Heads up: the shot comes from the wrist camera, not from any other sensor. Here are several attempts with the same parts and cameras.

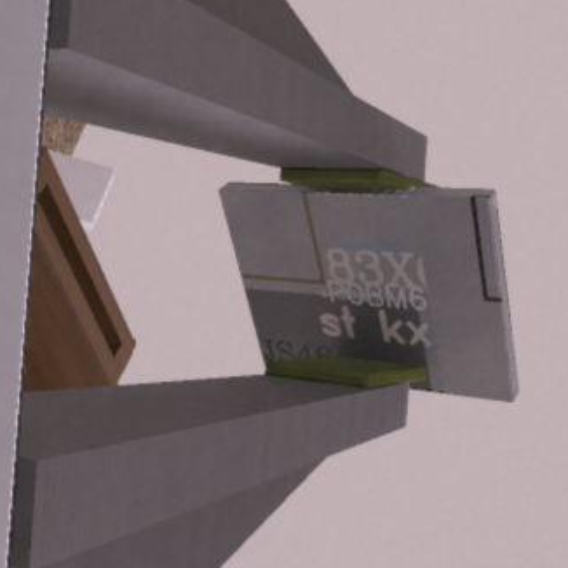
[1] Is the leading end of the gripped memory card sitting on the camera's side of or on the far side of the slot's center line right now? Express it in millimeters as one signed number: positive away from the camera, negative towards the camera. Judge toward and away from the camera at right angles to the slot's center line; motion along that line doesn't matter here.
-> 1.3
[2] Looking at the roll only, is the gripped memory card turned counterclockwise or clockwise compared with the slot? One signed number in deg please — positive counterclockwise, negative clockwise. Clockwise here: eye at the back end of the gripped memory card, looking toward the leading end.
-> -10
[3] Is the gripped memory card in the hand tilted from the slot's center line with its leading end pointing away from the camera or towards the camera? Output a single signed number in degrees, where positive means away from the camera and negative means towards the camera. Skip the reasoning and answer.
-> 14
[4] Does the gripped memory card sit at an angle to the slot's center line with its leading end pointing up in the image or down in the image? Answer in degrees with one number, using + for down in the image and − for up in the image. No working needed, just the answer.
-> -6
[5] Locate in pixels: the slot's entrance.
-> [82, 276]
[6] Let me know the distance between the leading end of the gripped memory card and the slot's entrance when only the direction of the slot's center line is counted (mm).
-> 20.4 mm

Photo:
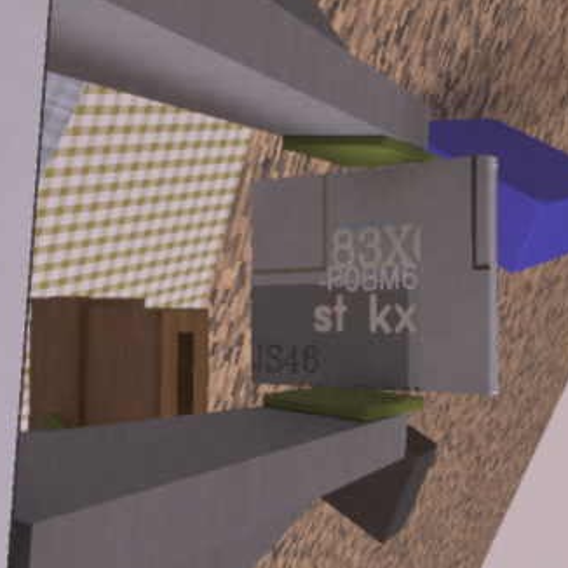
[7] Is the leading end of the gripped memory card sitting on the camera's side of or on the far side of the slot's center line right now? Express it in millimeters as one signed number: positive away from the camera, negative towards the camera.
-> -1.9
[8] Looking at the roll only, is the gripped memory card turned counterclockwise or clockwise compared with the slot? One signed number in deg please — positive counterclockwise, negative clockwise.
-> 0
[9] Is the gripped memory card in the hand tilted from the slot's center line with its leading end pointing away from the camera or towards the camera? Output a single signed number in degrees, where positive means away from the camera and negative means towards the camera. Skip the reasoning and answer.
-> 1
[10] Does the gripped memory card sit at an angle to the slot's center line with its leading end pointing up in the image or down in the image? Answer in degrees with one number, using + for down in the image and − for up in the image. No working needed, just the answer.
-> 0
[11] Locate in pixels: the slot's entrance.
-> [184, 429]
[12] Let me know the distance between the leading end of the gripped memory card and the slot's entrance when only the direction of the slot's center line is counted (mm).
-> 12.5 mm

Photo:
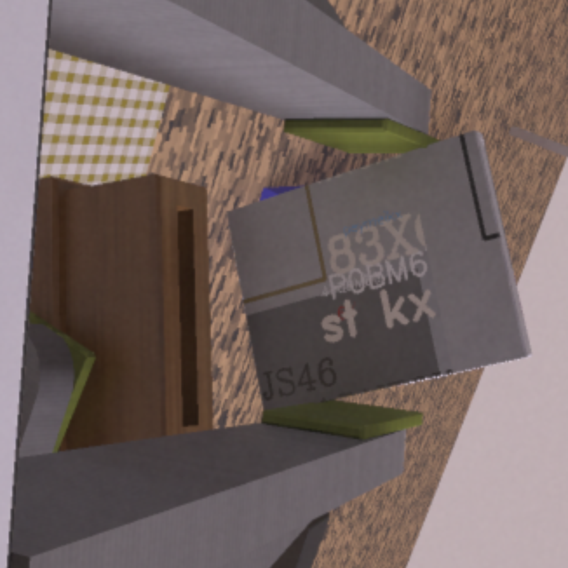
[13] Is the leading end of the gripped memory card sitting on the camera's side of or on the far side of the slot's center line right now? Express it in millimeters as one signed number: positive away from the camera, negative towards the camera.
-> 6.0
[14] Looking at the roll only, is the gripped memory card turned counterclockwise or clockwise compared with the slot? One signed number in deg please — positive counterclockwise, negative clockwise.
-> 3
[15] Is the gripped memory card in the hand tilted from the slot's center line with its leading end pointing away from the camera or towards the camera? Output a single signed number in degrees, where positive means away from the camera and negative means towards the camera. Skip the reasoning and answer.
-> -1
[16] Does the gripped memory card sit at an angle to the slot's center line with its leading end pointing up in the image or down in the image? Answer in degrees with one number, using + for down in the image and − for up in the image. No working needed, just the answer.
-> 8
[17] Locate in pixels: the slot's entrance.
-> [187, 315]
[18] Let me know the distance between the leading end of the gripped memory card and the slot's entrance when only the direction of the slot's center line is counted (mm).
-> 4.1 mm

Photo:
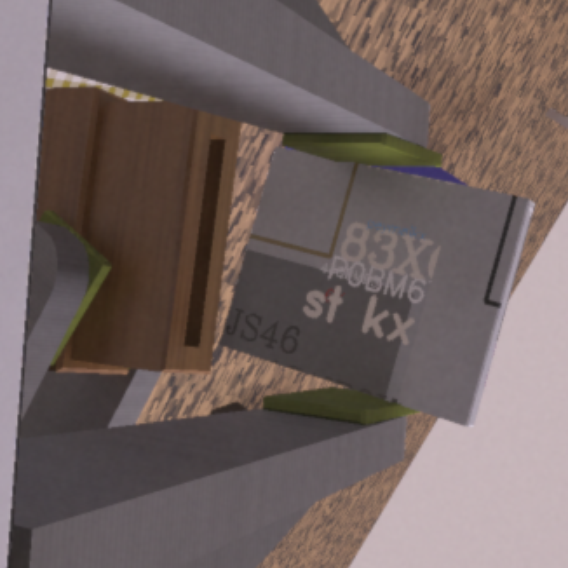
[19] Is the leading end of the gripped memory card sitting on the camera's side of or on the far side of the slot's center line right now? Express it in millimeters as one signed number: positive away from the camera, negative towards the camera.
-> 3.0
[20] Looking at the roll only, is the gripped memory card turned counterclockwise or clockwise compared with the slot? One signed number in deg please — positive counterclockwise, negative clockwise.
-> -2
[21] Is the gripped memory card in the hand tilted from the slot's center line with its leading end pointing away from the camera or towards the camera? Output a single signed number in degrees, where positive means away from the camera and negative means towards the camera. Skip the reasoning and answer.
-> 0
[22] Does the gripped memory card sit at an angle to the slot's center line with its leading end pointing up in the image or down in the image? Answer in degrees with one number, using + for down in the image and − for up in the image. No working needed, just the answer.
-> -9
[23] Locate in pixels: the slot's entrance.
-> [205, 240]
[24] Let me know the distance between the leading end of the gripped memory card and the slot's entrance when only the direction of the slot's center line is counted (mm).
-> 4.4 mm

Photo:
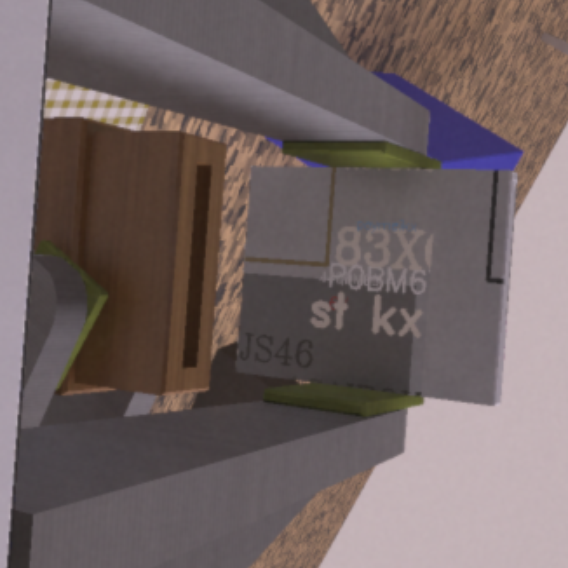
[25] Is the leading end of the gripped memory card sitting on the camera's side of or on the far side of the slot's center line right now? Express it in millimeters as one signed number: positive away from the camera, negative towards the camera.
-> 0.0
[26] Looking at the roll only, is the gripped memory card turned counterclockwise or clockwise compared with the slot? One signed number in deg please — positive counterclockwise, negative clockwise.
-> 0
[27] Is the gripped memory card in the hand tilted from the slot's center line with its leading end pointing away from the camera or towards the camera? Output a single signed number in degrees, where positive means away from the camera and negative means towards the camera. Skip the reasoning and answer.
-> 0
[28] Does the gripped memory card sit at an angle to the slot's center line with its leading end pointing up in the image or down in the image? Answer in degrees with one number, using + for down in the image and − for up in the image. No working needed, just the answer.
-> 0
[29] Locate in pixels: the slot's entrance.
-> [197, 265]
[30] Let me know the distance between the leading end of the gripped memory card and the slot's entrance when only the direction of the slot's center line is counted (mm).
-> 7.4 mm
